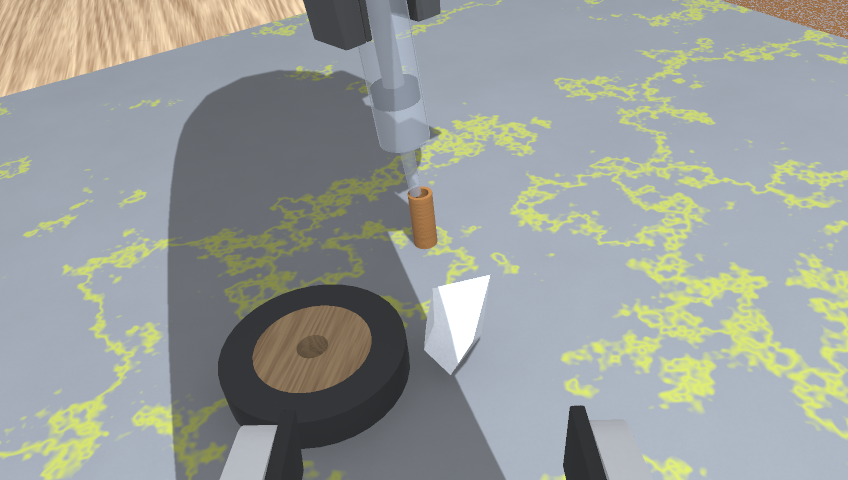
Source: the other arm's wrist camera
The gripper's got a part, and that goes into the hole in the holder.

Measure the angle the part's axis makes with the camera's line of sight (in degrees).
58°
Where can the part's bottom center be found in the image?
[415, 193]
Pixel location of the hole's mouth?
[419, 193]
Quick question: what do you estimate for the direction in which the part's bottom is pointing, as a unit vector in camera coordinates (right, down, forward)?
[0.16, 0.79, 0.59]
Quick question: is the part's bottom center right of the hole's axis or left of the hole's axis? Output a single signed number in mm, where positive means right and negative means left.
-1.6
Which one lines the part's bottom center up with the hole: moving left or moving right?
Right
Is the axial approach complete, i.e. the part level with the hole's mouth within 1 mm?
Yes
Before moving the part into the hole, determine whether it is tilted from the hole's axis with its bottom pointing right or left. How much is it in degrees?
Right, 3°
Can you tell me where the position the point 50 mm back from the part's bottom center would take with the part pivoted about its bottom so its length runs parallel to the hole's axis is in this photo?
[400, 69]
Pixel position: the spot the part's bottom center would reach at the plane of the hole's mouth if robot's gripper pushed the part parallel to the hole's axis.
[415, 194]
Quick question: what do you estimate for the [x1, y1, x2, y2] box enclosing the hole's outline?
[411, 188, 428, 197]
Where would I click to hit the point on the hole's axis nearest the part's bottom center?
[419, 192]
